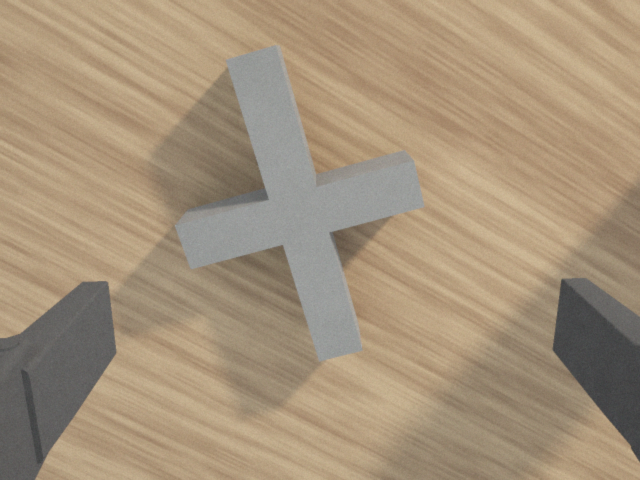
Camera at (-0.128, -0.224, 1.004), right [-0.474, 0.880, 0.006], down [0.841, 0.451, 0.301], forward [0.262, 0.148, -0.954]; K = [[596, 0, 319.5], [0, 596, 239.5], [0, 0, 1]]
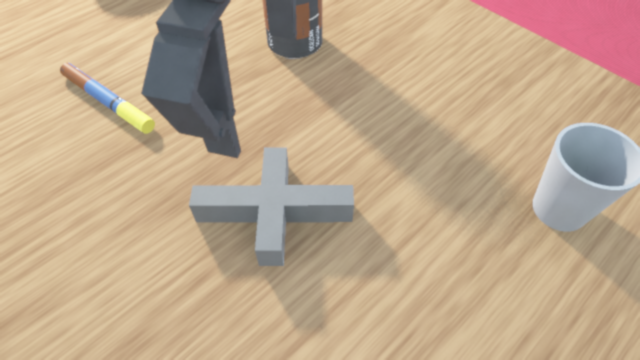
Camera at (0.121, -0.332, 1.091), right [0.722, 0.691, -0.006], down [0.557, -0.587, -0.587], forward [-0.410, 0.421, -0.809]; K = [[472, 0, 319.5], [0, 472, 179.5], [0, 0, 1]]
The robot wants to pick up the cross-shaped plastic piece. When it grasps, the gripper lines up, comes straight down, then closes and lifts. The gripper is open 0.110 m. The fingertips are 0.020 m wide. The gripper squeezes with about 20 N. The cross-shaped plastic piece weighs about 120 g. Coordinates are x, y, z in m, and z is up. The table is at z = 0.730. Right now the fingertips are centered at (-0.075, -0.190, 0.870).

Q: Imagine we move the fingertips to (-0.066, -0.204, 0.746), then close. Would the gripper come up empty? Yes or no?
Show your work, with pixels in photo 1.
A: Open fingertips: (165, 203) and (412, 202)
Their height above the table: 0.016 m
Way in: a finger hits the cross-shaped plastic piece at (419, 186).
Answer: Yes

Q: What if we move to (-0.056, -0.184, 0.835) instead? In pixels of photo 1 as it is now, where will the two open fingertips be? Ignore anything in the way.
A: (143, 329) and (494, 326)

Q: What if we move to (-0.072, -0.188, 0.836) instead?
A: (149, 283) and (512, 281)
